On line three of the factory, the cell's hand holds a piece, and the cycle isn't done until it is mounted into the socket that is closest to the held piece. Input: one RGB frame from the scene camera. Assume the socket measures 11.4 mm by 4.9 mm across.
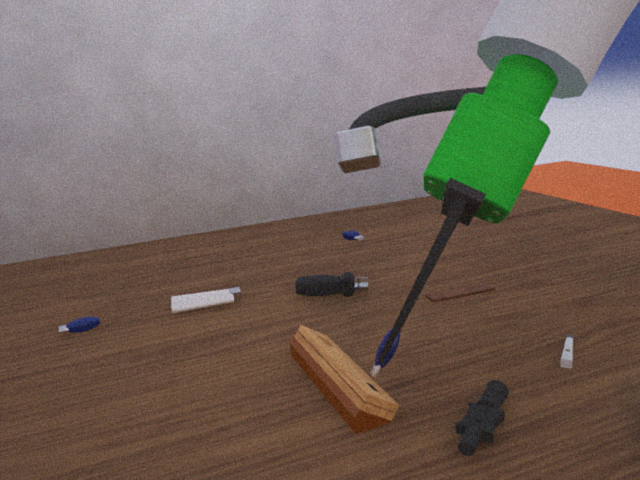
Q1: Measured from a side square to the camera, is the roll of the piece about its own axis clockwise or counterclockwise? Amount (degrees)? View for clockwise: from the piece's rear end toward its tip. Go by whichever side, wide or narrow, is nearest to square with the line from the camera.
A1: Can't tell exactly from this view: probably between 3.0° counterclockwise and 33.0° counterclockwise. I'd look again from closer, or from another side.

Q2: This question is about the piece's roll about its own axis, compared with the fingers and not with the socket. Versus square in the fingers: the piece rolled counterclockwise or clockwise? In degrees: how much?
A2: Hard to tell from this view: probably between 3.0° clockwise and 26.0° counterclockwise. I'd look again from closer, or from another side.

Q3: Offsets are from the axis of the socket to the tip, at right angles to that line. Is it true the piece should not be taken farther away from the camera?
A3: Yes

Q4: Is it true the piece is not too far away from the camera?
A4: No

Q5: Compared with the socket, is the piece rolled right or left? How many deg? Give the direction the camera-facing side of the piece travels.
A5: Hard to tell from this view: probably between 50.0° left and 21.0° left. I'd look again from closer, or from another side.
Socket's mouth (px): (372, 387)
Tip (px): (373, 375)
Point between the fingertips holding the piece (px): (380, 360)
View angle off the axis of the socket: 77.9°
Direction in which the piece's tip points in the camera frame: [-0.45, 0.89, 0.00]
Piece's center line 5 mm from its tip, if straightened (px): (377, 368)
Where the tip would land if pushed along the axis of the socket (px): (370, 381)
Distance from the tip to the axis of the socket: 13 mm
